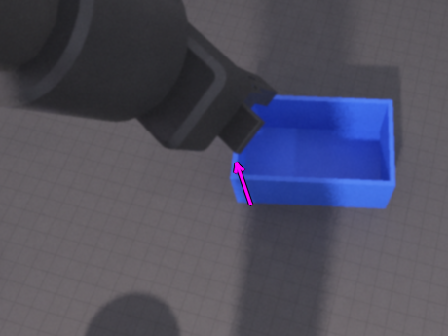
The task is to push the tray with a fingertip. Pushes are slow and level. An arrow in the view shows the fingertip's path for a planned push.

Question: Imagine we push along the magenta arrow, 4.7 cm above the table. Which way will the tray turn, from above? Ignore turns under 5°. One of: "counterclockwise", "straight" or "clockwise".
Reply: clockwise
